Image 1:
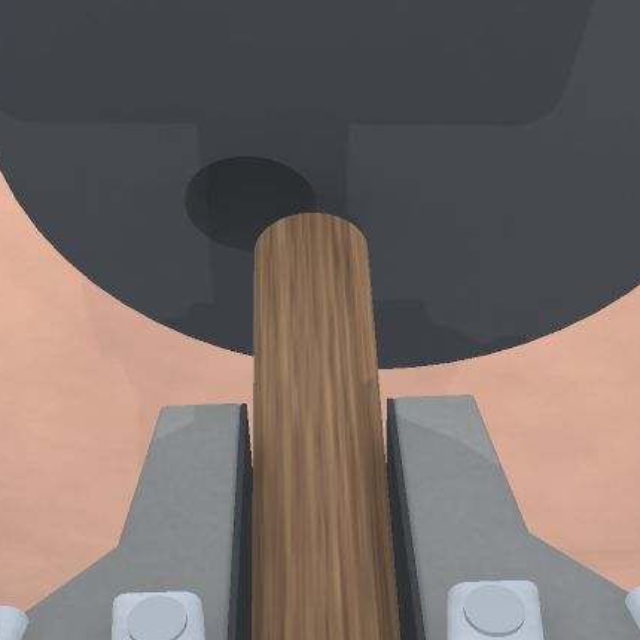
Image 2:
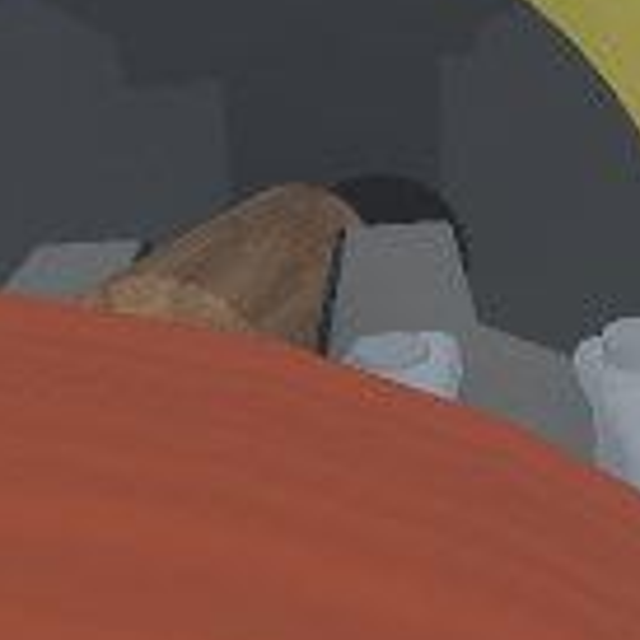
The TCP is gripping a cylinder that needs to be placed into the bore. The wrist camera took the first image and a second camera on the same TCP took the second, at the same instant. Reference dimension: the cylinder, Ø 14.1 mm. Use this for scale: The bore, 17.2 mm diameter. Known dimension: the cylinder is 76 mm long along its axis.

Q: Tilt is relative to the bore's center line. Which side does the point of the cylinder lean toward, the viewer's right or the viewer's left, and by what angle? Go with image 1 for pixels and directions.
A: The viewer's left, 4°
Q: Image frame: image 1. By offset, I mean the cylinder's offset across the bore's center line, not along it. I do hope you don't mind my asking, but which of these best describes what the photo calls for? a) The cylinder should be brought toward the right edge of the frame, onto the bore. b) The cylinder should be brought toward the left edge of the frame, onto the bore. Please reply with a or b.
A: b
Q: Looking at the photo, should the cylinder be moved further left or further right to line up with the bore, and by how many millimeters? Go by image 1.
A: Further left, 7.8 mm
